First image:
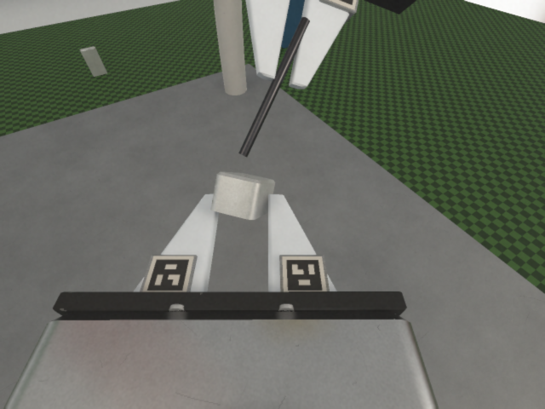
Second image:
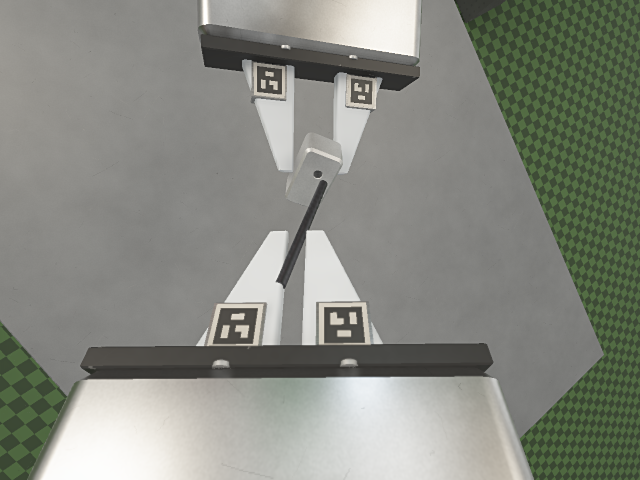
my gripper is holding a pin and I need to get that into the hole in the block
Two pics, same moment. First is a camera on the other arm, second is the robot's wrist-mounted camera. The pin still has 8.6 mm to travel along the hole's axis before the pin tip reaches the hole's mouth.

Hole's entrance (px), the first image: (245, 175)
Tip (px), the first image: (242, 155)
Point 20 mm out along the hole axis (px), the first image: (253, 130)
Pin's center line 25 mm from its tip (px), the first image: (267, 102)
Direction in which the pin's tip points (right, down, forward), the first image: [-0.44, 0.90, 0.08]
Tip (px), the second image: (323, 183)
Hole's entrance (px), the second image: (317, 174)
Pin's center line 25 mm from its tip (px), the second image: (309, 217)
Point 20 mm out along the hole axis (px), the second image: (317, 199)
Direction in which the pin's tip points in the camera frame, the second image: [0.25, -0.69, 0.68]
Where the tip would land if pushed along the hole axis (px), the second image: (323, 173)
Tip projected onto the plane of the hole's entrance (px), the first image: (239, 174)

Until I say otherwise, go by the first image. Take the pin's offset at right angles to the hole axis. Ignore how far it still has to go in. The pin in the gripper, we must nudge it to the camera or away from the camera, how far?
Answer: Away from the camera, 0.9 mm.

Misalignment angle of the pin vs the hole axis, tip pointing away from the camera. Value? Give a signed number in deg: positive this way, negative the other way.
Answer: -1

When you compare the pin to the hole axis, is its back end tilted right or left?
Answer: Right

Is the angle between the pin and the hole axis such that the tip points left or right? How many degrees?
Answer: Left, 14°
